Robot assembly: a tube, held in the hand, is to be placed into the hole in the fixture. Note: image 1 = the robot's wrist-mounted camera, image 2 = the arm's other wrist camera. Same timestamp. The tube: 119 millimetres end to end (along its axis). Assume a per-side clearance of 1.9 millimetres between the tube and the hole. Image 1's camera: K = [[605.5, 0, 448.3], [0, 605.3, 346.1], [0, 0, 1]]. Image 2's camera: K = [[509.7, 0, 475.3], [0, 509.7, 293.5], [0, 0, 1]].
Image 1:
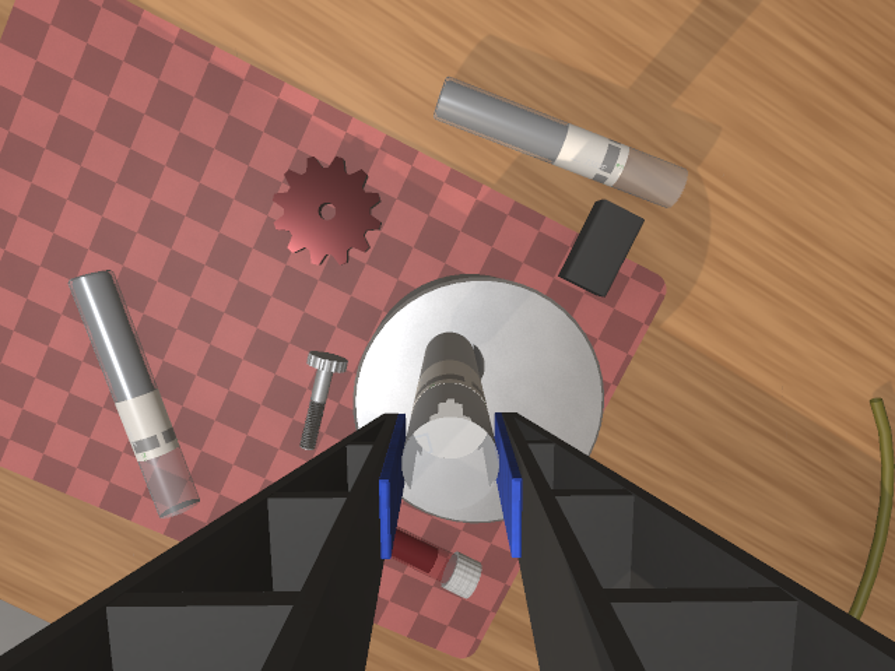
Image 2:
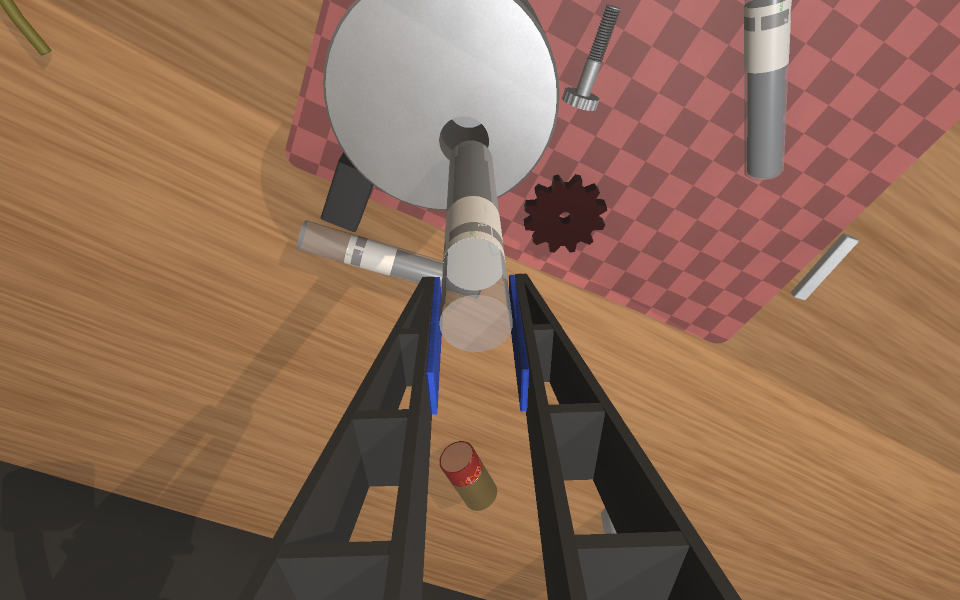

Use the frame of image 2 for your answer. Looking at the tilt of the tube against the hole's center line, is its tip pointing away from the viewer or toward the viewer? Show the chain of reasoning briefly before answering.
If it were straight, the tube would be seen about 22° from end-on
It's seen about 21° from end-on
Its back end leans 22 - 21 = 1° toward the viewer, so its tip points away from the viewer
Final answer: away

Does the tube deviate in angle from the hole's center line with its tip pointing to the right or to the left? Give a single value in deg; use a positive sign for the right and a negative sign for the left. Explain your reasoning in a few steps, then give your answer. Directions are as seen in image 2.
Tip at [470, 160]
50 mm back along its center line: [472, 209]
If it were straight, that would be at [466, 211]
The difference has a component of 5.8 px to the right
At about 2.65 px/mm, that's 5.8 / 2.65 = 2.2 mm
Its back end leans asin(2.2 / 50) = 3° that way, so its tip points to the left
Final answer: -3

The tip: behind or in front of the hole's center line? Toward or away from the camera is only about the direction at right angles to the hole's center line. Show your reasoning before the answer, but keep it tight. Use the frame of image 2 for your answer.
Tip at [470, 160], hole at [464, 141]
Gap along the axis ≈ 8.9 mm
Pushed straight in, it lands at [471, 153]
Its miss has a component of 10.9 px away from the viewer
Scale that way ≈ 2.08 px/mm
Offset = 10.9 / 2.08 = 5.2 mm
Final answer: behind

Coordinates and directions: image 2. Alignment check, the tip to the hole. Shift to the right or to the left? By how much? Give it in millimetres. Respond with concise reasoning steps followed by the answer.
Tip at [470, 160], hole at [464, 141]
Gap along the axis ≈ 8.9 mm
Pushed straight in, it lands at [471, 153]
Its miss has a component of 8.8 px to the right
Scale that way ≈ 2.14 px/mm
Offset = 8.8 / 2.14 = 4.1 mm
Final answer: 4.1 mm left
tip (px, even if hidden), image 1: [449, 356]
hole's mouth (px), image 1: [456, 366]
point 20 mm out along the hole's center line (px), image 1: [459, 375]
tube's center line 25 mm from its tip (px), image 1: [449, 368]
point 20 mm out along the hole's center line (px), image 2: [461, 157]
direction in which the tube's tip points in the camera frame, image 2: [-0.02, -0.58, 0.82]
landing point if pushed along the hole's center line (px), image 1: [448, 352]

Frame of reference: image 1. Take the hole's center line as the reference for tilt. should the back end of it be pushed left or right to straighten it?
right

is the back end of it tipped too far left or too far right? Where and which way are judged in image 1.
left
